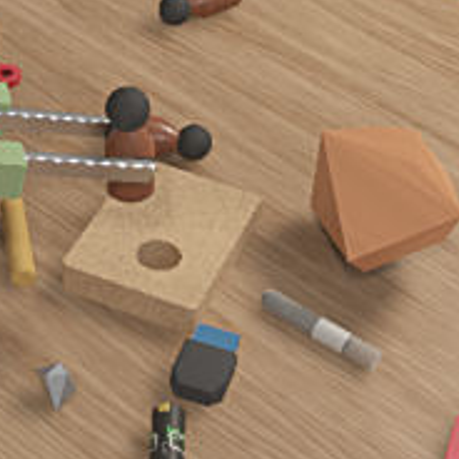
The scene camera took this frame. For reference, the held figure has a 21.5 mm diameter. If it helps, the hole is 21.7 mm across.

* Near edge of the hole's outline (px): x=157, y=271
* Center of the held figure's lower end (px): x=130, y=188

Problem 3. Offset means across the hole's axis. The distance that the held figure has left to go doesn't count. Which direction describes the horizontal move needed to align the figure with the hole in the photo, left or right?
Right

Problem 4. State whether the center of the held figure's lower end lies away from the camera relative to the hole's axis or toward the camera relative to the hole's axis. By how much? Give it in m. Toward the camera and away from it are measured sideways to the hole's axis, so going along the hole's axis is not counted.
0.008 m toward

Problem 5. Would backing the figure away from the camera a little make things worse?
No
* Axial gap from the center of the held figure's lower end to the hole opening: 0.046 m
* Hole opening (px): x=158, y=255

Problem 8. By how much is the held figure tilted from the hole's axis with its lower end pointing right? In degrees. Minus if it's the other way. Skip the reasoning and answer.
5
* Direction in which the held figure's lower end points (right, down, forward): [0.00, 0.70, 0.71]
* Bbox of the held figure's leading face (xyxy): [107, 173, 153, 203]
